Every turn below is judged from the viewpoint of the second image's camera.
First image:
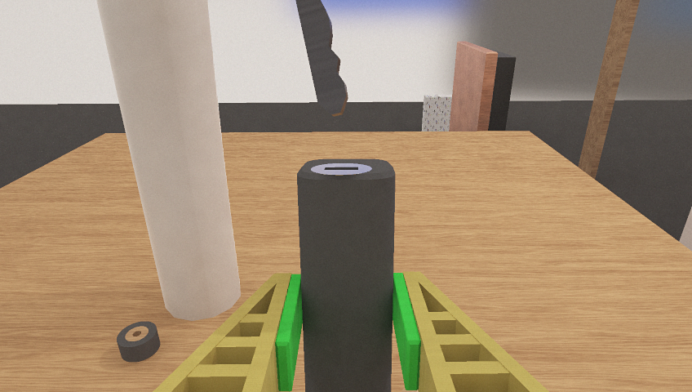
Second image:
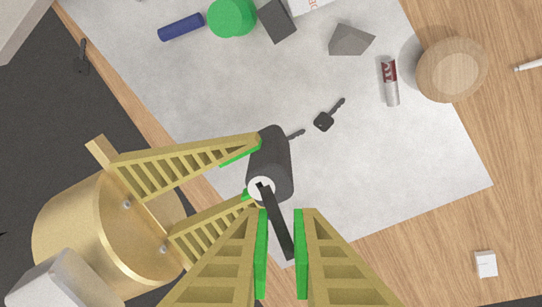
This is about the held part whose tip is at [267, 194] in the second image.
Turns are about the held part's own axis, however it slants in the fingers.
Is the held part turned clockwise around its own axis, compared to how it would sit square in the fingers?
no
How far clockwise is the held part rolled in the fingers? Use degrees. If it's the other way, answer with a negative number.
-21
